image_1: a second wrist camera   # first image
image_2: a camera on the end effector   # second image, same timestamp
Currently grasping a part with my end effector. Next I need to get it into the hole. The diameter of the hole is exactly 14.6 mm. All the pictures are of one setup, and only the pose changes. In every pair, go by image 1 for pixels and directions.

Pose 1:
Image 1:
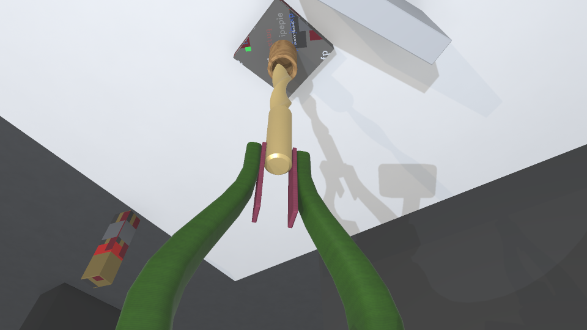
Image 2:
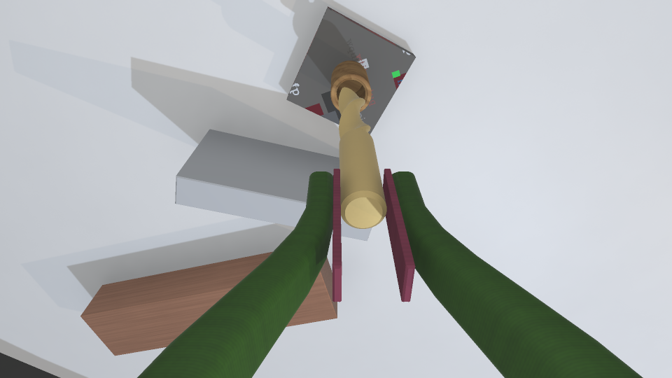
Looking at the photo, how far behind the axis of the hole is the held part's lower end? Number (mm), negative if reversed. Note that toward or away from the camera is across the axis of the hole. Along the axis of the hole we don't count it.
0.0
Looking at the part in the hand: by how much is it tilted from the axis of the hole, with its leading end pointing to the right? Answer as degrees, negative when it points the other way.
0
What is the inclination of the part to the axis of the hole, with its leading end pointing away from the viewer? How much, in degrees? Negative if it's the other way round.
0
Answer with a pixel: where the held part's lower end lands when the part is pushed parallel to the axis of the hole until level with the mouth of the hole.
(282, 69)
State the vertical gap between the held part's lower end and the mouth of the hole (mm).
3.5 mm

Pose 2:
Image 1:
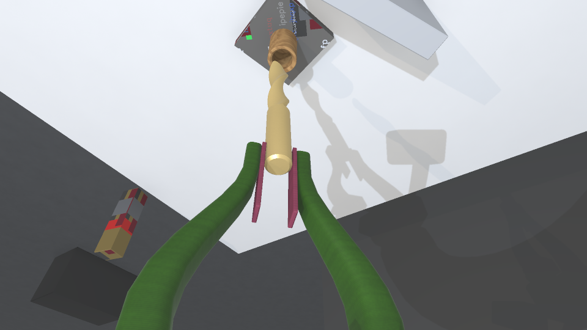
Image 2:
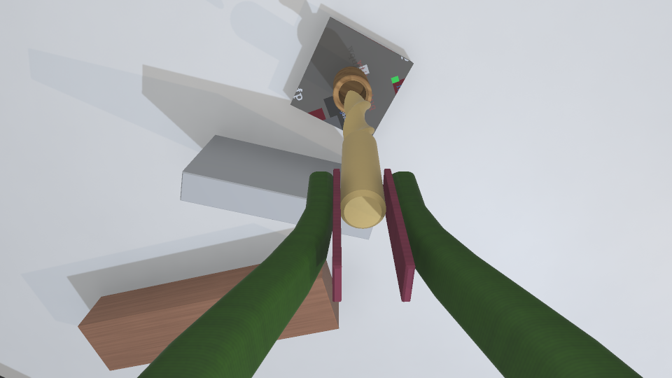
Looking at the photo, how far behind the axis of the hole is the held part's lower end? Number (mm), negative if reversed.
-0.1
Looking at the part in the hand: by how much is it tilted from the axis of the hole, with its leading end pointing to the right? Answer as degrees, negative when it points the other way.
-2
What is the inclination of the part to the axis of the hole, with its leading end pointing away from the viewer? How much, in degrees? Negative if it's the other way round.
4
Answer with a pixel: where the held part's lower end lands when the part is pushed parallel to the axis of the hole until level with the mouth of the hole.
(279, 59)
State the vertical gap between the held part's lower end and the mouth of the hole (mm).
12.3 mm

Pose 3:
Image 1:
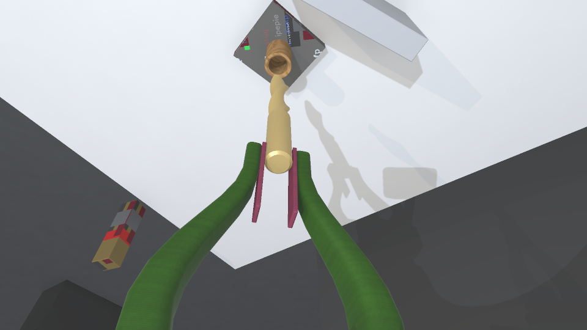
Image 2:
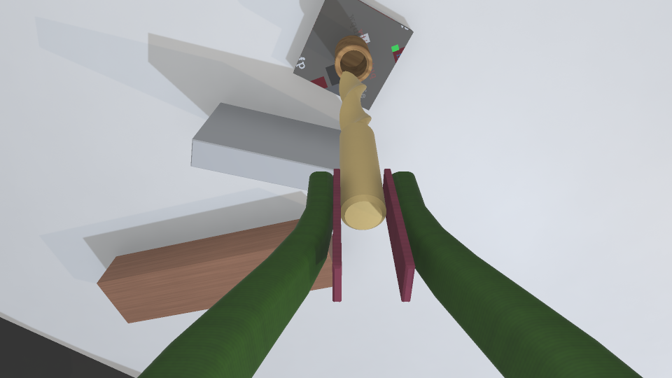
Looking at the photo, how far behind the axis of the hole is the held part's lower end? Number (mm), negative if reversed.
-0.8
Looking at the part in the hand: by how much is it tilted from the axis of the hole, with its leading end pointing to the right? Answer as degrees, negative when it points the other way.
-1
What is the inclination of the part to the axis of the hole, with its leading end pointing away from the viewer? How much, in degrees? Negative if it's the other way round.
5
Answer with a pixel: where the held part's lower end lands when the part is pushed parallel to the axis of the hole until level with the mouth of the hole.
(280, 65)
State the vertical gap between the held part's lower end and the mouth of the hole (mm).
28.0 mm

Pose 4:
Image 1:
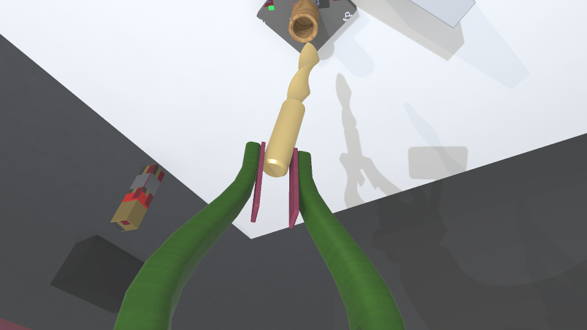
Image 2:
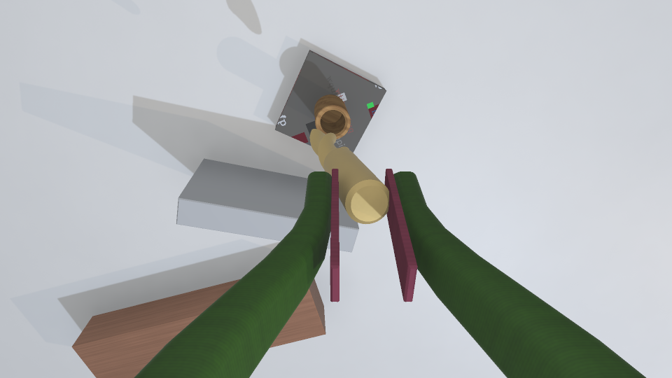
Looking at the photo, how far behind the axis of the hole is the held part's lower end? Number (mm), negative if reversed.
1.3
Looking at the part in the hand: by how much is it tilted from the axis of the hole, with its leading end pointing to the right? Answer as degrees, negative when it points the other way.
7
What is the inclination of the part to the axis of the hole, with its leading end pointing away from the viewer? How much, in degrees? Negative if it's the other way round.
-7
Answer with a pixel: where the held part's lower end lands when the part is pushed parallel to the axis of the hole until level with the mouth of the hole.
(314, 32)
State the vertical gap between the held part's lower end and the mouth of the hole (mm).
28.2 mm
